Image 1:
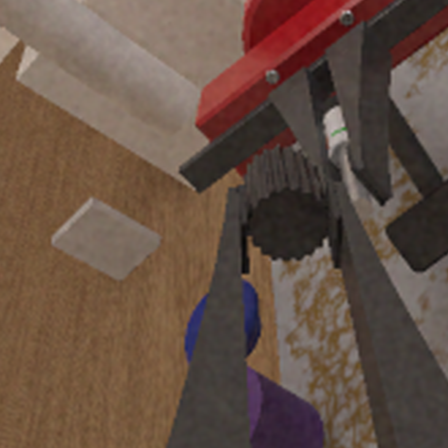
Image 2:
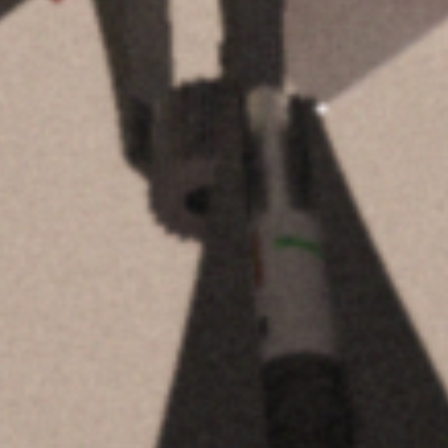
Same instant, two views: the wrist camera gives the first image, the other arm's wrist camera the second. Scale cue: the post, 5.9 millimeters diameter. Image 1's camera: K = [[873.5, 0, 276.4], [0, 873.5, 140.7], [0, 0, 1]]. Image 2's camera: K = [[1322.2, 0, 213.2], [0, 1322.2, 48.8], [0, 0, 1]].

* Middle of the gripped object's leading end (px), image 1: (281, 180)
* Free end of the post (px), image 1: (360, 209)
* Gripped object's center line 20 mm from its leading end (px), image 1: (288, 219)
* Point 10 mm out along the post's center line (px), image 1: (365, 228)
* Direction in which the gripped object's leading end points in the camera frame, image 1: [-0.07, -0.38, 0.92]
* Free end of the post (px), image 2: (265, 103)
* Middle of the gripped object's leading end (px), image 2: (203, 201)
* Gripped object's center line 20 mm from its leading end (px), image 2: (204, 127)
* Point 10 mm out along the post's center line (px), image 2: (261, 69)
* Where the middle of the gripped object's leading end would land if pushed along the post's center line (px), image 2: (203, 204)
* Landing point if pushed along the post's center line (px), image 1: (281, 179)
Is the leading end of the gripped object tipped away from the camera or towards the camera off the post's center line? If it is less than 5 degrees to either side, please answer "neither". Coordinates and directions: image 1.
neither
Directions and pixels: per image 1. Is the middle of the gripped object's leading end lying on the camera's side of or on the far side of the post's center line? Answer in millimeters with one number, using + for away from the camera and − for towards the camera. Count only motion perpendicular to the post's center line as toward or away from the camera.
-11
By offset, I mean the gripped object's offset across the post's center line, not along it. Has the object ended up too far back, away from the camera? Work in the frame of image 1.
No
